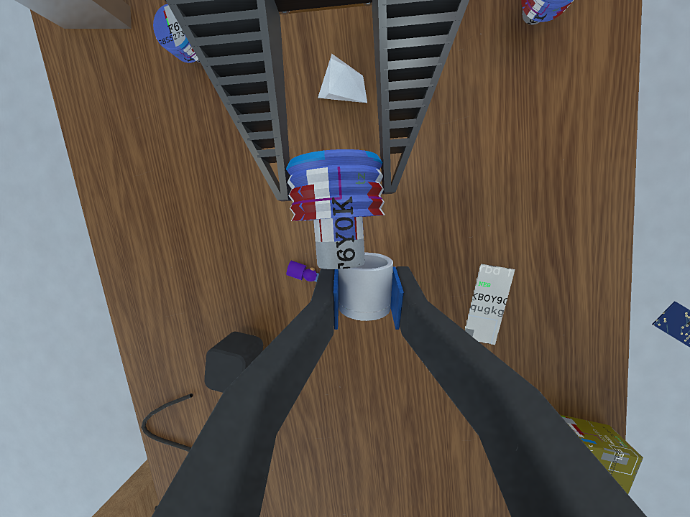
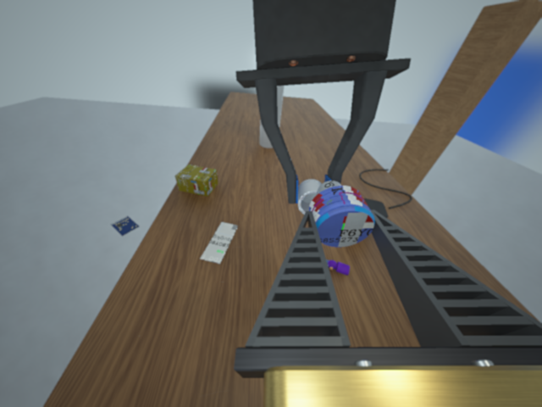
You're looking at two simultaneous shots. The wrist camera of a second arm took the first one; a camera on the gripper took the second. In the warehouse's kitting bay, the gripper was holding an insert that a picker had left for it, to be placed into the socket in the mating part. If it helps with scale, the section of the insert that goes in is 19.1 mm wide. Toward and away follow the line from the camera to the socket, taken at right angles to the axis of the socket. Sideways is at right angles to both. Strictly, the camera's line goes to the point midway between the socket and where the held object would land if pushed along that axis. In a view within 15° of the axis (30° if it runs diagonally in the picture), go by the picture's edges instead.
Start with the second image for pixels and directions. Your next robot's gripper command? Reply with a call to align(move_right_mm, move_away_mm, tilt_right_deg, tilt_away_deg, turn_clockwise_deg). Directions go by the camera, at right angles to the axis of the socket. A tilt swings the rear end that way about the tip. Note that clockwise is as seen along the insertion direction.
align(-14.9, 10.0, 0, -11, 0)
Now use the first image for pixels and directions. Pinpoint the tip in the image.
(341, 265)
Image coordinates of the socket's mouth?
(365, 260)
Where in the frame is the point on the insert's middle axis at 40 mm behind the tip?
(334, 161)
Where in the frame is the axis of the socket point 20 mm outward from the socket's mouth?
(366, 216)
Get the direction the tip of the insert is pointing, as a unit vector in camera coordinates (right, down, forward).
[0.07, 0.99, 0.14]
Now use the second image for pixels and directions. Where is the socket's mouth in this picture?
(313, 204)
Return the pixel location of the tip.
(329, 190)
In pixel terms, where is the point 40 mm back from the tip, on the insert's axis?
(344, 230)
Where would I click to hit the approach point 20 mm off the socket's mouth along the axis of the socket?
(316, 218)
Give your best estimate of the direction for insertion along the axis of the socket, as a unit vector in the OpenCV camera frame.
[0.08, -0.52, 0.85]
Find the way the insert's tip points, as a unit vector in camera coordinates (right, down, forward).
[0.00, -0.66, 0.75]
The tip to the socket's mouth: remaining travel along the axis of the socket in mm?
3 mm
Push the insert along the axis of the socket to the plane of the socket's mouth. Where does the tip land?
(328, 188)
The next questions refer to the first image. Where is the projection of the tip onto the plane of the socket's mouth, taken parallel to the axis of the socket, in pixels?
(341, 271)
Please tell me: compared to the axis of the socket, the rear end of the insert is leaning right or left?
left
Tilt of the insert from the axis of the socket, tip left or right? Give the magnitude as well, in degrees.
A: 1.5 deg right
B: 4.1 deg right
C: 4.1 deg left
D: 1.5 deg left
B
